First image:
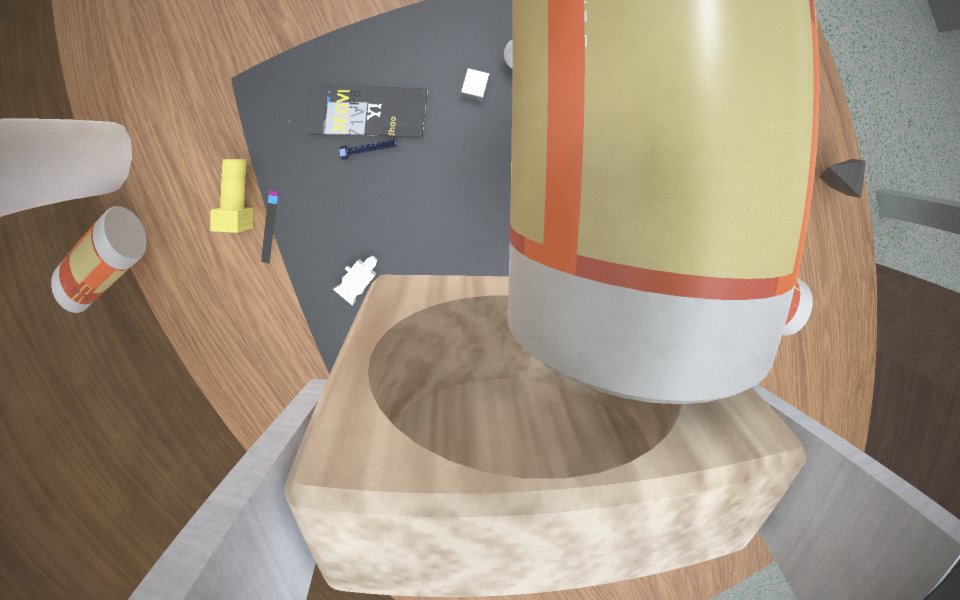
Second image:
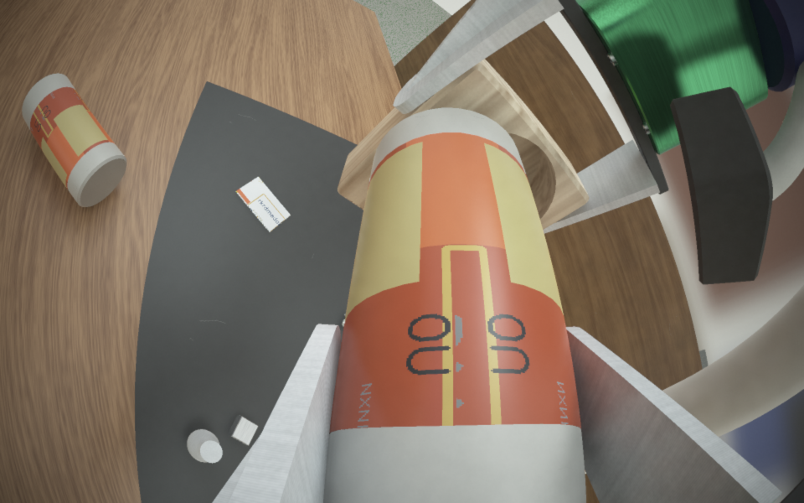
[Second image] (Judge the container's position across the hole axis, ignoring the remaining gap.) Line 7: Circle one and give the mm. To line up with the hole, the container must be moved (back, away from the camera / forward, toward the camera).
Back, away from the camera, 19 mm
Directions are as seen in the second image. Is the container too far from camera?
No
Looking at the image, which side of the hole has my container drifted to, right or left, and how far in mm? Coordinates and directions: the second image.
Left, 15 mm
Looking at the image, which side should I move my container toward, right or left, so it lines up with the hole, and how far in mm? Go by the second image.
Right, 15 mm
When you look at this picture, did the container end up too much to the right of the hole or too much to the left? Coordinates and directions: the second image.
left
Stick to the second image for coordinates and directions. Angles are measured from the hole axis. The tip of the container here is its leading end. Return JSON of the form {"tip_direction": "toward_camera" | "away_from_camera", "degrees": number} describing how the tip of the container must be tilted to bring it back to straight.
{"tip_direction": "away_from_camera", "degrees": 3}
